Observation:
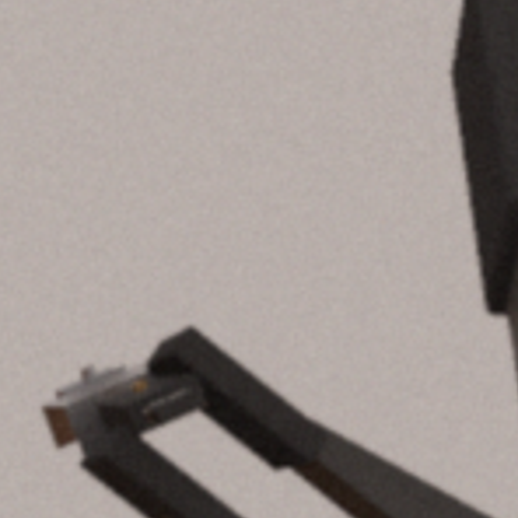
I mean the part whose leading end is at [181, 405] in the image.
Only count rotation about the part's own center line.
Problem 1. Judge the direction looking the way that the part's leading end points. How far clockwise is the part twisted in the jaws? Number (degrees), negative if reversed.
-31.2
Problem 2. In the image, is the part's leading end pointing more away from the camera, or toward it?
toward
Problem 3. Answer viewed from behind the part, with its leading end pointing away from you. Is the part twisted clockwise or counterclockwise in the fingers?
counterclockwise
